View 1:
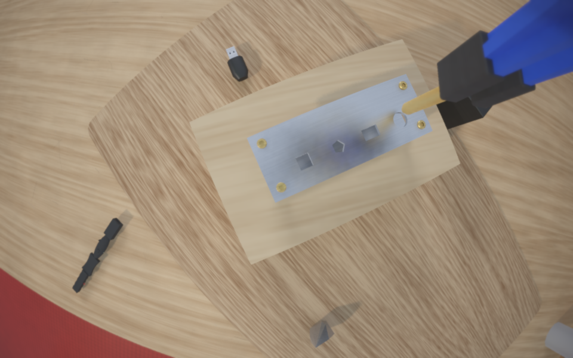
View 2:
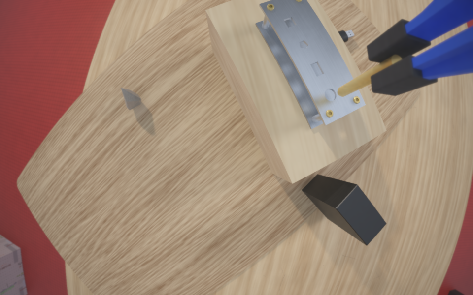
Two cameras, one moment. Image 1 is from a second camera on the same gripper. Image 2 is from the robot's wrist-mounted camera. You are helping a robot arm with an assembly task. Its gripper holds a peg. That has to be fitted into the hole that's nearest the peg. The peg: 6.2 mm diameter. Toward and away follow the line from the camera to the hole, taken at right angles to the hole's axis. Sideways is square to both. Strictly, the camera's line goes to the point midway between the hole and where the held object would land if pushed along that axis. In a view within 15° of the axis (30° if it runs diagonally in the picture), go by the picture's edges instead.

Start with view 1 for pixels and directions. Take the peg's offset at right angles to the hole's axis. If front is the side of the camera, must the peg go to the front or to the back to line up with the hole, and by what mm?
To the front, 1.9 mm.
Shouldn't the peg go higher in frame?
No
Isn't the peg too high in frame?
Yes
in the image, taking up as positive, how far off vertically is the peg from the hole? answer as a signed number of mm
+3.3 mm
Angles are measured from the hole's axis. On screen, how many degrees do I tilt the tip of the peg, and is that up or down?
3°, down
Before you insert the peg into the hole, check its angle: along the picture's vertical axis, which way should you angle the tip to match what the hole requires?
Down
